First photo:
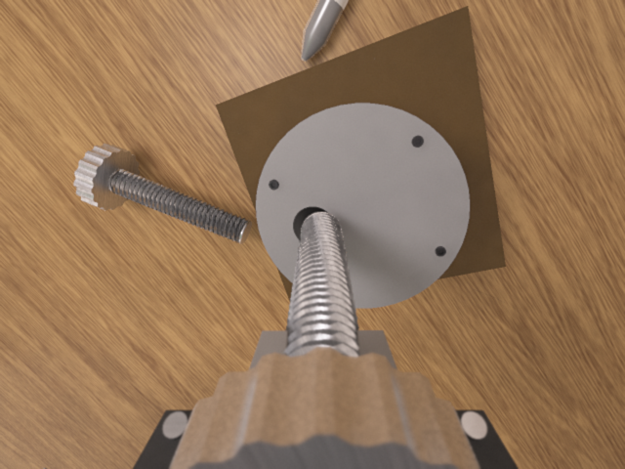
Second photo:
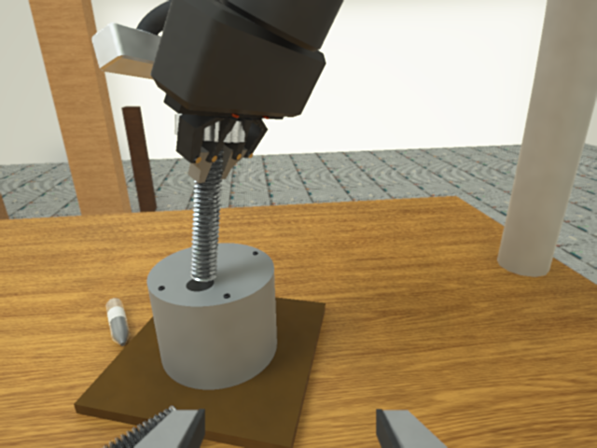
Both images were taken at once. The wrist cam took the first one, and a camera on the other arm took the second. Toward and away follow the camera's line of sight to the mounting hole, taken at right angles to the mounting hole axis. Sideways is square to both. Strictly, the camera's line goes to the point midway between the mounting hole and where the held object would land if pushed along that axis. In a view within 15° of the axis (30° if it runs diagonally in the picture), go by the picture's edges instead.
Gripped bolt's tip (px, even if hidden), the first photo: (321, 230)
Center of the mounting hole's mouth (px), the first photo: (313, 227)
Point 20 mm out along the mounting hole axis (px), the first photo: (305, 241)
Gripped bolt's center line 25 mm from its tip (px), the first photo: (321, 253)
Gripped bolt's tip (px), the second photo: (203, 276)
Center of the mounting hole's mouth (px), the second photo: (200, 283)
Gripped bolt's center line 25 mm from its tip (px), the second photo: (205, 246)
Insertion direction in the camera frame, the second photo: [0.02, 0.92, 0.39]
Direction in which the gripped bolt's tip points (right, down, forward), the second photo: [-0.11, 0.95, 0.29]
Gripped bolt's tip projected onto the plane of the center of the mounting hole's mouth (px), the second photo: (204, 281)
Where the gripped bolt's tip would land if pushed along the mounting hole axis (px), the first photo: (322, 227)

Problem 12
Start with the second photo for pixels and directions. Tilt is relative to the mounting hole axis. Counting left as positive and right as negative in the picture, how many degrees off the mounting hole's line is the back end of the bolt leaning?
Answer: -9°

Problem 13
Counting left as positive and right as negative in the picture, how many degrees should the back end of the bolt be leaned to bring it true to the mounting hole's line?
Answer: 9°

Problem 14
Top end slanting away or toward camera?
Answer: away

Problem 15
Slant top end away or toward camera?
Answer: toward

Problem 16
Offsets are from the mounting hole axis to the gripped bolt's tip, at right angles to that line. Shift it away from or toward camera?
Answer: Toward

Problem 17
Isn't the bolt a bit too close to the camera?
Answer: No
